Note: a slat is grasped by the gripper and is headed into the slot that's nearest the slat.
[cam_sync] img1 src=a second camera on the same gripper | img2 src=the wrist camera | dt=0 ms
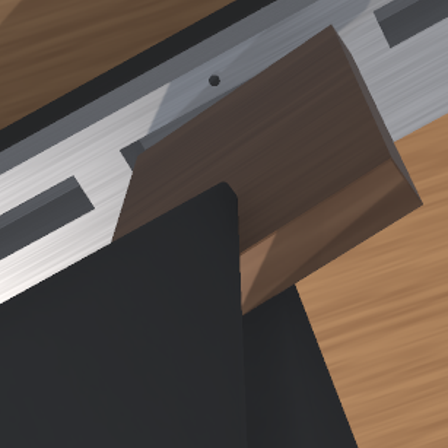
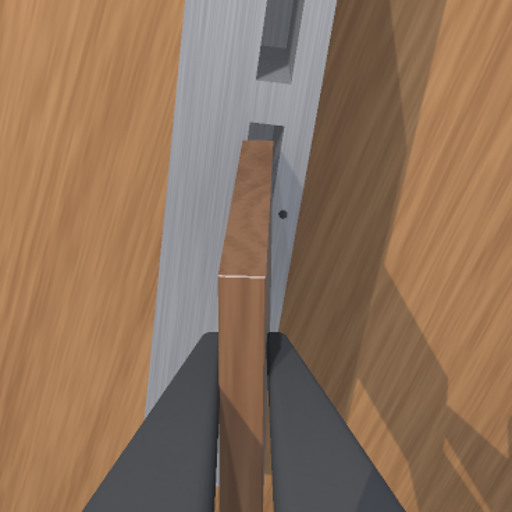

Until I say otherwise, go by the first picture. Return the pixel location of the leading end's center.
[242, 106]
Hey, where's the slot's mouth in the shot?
[231, 111]
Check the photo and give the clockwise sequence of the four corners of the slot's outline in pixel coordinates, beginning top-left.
[119, 150], [325, 37], [344, 73], [140, 184]
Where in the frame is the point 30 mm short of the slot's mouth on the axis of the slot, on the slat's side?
[244, 154]
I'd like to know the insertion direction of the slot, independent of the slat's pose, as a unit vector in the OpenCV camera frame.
[-0.12, -0.31, 0.94]
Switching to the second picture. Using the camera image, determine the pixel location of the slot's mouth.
[254, 210]
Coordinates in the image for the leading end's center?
[257, 230]
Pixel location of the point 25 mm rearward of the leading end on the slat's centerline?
[252, 284]
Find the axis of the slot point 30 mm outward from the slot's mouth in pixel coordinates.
[254, 289]
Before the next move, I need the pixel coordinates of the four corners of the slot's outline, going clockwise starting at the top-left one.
[249, 122], [284, 126], [258, 290], [226, 287]
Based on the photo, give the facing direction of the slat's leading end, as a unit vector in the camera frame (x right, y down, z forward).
[0.05, -0.29, 0.96]
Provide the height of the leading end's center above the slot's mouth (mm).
4.4
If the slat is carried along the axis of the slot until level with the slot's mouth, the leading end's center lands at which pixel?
[256, 220]
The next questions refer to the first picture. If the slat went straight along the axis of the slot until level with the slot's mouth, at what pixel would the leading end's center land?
[240, 101]
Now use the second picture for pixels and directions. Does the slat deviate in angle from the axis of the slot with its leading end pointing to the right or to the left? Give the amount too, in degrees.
2° right
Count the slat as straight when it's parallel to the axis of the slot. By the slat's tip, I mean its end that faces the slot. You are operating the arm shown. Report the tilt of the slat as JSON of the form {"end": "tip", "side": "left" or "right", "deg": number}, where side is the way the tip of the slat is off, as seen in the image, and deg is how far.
{"end": "tip", "side": "right", "deg": 2}
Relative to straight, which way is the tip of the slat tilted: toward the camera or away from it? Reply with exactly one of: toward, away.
away
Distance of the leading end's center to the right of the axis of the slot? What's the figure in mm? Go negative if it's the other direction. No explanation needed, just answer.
0.6
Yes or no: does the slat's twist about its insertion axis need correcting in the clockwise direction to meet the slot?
Yes
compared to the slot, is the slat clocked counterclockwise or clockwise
counterclockwise
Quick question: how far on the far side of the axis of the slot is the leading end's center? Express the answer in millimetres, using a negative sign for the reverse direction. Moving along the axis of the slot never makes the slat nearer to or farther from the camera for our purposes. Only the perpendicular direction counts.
2.5
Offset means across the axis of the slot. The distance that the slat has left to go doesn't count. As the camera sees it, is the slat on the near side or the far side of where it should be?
the far side
